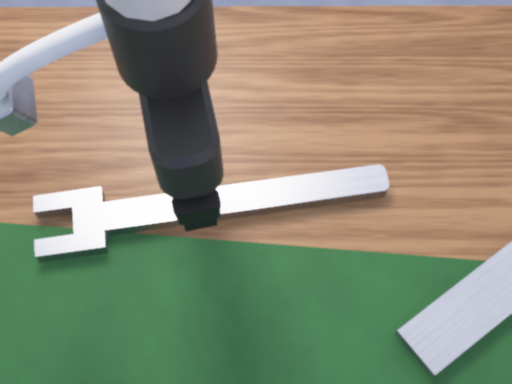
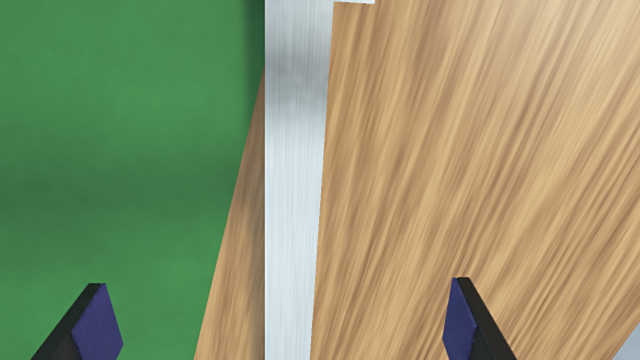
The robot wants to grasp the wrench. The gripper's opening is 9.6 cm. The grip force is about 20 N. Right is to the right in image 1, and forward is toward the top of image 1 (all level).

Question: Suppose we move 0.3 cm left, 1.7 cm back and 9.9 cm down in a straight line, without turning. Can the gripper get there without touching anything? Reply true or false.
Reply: false
